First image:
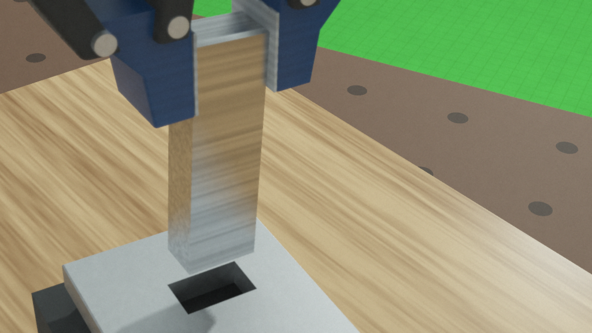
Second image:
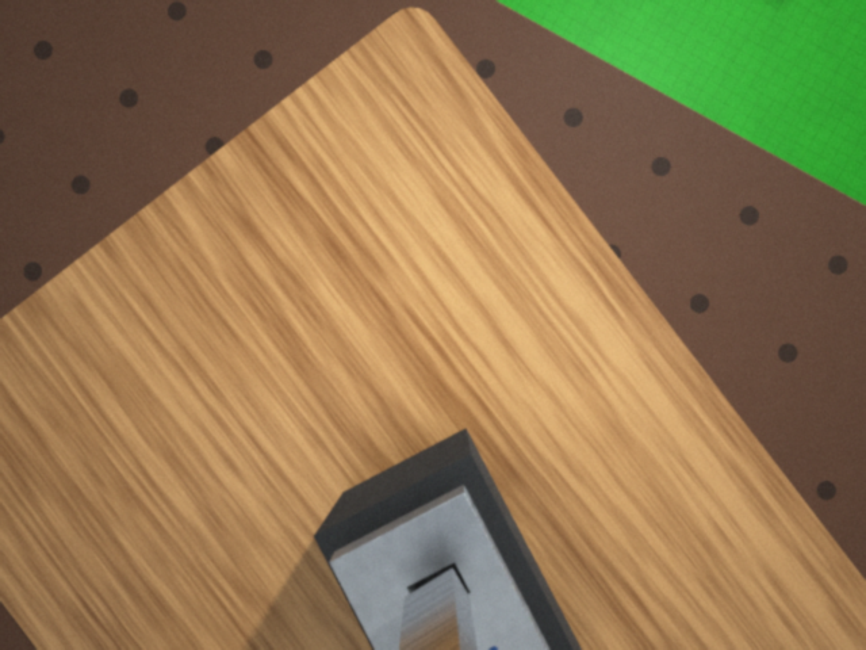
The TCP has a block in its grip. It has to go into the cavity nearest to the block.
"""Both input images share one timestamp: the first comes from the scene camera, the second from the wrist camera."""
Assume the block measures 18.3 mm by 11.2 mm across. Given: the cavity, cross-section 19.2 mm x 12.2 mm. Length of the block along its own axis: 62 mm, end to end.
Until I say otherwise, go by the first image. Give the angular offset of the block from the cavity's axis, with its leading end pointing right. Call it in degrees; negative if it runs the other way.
-2
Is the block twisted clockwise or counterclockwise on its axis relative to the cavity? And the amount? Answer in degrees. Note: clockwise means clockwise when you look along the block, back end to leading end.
3° counterclockwise
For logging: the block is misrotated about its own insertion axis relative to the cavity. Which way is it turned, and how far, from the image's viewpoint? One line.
counterclockwise 3 degrees
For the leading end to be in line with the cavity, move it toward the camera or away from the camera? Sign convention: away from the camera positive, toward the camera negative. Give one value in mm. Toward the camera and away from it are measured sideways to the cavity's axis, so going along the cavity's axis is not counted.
-3.4
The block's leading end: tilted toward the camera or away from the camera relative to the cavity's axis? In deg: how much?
1° toward
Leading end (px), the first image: (210, 253)
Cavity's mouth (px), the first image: (212, 286)
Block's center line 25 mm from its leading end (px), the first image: (214, 170)
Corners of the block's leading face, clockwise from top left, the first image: (172, 252), (229, 233), (249, 254), (190, 274)
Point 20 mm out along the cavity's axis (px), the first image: (211, 224)
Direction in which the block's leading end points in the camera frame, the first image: [-0.08, 0.83, 0.55]
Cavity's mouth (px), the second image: (438, 590)
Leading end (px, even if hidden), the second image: (437, 595)
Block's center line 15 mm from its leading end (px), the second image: (437, 627)
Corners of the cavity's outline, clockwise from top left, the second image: (406, 587), (454, 562), (470, 592), (422, 617)
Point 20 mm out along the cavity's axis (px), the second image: (436, 632)
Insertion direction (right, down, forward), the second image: [0.01, 0.00, 1.00]
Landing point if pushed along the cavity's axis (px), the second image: (437, 580)
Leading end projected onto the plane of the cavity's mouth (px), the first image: (211, 277)
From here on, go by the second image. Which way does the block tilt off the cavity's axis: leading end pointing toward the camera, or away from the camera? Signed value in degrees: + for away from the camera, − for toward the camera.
1
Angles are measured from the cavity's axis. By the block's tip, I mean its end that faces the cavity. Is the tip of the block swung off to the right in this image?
No.
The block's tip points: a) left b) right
a
